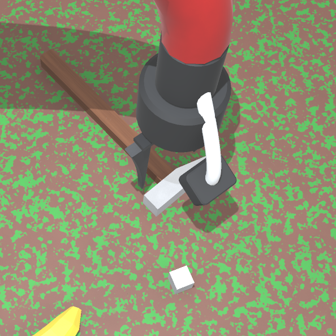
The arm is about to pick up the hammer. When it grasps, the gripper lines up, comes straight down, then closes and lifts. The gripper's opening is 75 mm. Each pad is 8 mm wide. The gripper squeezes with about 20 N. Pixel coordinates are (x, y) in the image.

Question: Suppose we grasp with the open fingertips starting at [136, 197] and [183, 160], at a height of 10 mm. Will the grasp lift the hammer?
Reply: Yes.
